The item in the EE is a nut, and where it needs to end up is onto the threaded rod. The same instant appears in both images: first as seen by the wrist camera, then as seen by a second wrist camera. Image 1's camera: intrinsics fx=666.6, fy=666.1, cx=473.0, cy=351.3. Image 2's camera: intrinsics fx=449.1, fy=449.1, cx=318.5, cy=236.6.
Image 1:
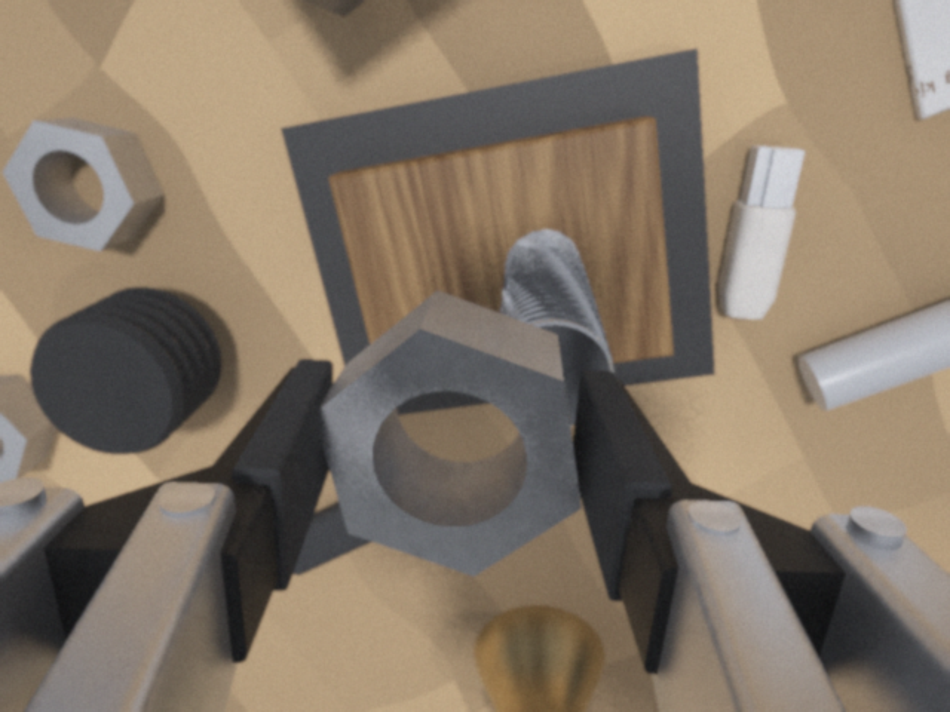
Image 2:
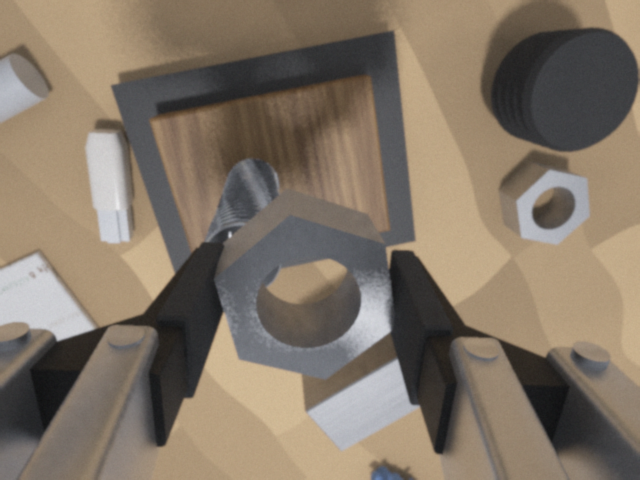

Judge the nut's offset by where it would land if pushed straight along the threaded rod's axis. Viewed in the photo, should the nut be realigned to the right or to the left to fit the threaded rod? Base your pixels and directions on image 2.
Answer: Left
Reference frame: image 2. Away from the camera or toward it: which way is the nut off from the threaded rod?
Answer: toward
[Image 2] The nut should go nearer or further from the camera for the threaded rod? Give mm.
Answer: Further, 2.3 mm.
